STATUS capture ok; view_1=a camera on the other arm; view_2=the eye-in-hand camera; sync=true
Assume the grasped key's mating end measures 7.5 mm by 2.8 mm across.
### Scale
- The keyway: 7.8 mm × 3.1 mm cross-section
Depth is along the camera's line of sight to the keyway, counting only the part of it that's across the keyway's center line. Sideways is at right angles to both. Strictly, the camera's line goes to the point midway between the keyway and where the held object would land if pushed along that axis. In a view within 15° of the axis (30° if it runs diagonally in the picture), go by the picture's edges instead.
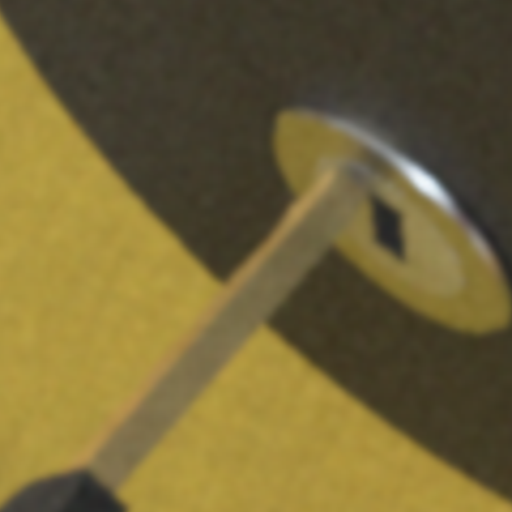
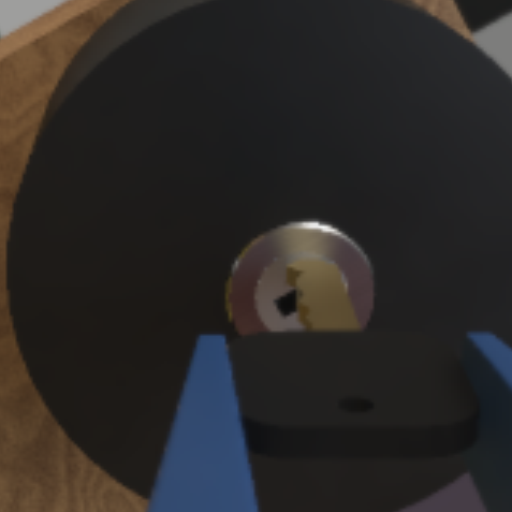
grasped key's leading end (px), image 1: (347, 183)
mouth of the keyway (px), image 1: (388, 227)
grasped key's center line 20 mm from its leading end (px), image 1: (167, 390)
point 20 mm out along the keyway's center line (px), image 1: (206, 427)
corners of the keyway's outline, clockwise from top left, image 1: (368, 188), (402, 212), (407, 265), (374, 242)
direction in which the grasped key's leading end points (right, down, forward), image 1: [0.59, -0.75, 0.30]
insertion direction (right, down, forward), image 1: [0.61, -0.73, 0.32]
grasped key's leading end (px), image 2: (308, 267)
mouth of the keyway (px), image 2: (301, 296)
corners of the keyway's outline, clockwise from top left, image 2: (272, 300), (320, 274), (330, 292), (283, 318)
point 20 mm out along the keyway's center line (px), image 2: (317, 344)
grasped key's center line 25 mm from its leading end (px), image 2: (327, 331)
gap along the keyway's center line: 0.2 mm
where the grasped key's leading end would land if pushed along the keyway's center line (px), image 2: (308, 267)
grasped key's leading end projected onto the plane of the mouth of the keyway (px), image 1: (349, 181)
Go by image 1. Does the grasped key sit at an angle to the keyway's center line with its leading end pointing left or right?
left
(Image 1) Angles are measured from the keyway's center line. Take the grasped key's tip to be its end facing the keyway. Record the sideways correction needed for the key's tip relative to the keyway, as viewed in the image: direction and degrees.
Right, 1.5°
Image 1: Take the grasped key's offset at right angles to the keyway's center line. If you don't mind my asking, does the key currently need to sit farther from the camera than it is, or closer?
farther
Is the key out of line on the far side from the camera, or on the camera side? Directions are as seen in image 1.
On the camera side, 1.4 mm.
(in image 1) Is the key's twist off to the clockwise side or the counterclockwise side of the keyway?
clockwise
